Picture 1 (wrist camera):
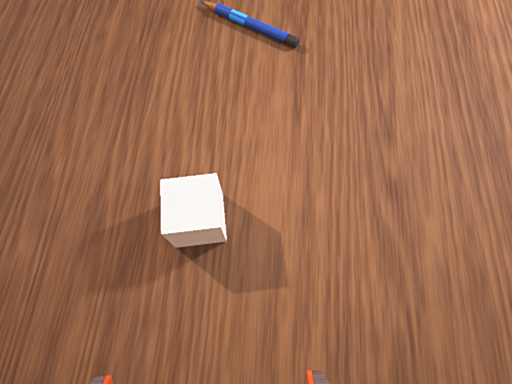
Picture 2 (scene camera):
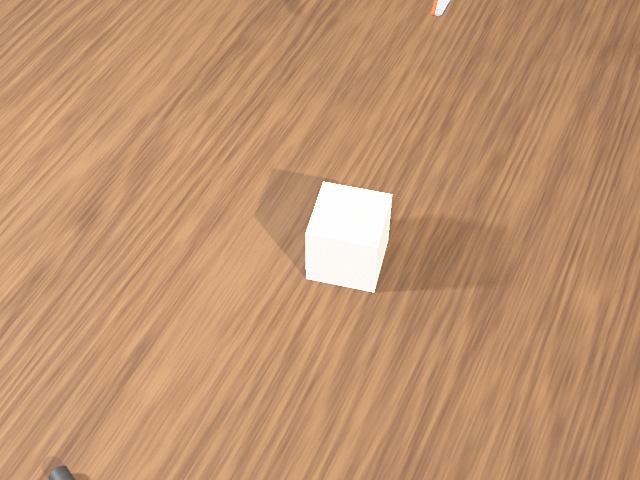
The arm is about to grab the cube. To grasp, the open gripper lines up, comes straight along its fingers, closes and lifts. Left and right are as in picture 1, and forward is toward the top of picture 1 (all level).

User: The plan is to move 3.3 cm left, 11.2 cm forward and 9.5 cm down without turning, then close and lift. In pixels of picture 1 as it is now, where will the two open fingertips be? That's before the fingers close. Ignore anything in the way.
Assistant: [142, 203] and [241, 200]

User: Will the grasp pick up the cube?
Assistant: Yes.
